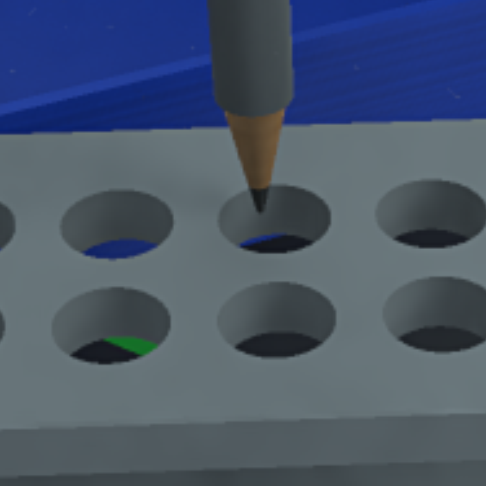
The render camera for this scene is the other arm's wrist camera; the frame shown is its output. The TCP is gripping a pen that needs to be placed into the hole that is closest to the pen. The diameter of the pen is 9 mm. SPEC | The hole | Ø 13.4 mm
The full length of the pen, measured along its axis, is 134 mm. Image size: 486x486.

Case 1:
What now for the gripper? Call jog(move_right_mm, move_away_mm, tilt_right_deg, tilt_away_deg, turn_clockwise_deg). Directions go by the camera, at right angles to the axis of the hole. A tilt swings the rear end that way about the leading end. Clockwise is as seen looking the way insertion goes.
jog(1.6, -1.5, 0, 0, 0)

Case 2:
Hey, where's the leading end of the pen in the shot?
(260, 210)

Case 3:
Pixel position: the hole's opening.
(274, 218)

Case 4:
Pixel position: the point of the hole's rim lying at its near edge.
(276, 253)

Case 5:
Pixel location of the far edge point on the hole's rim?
(272, 184)

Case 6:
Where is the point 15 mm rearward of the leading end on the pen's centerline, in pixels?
(254, 100)

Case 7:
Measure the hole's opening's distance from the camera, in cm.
25.3 cm

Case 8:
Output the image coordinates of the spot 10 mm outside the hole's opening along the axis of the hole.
(271, 146)

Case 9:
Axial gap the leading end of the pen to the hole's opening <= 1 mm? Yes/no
yes

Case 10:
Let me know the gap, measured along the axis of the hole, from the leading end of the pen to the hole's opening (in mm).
0.2

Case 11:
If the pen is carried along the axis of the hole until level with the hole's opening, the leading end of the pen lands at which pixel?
(260, 211)

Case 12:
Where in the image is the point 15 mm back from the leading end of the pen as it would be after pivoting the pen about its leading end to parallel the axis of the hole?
(254, 100)
